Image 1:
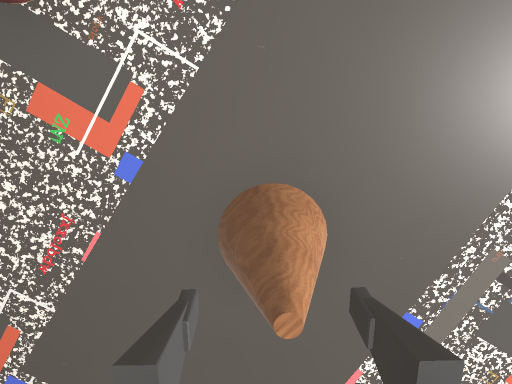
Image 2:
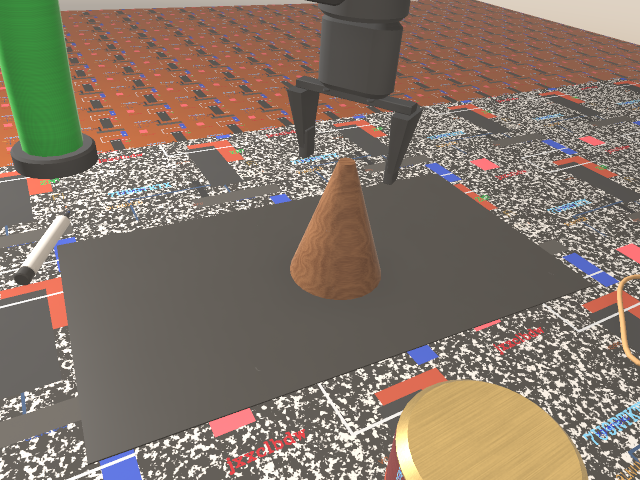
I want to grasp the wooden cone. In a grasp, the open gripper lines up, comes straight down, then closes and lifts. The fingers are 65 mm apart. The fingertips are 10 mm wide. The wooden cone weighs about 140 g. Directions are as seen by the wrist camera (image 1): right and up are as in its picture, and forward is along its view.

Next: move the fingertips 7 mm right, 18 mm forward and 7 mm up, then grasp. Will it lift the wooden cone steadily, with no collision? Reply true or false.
false
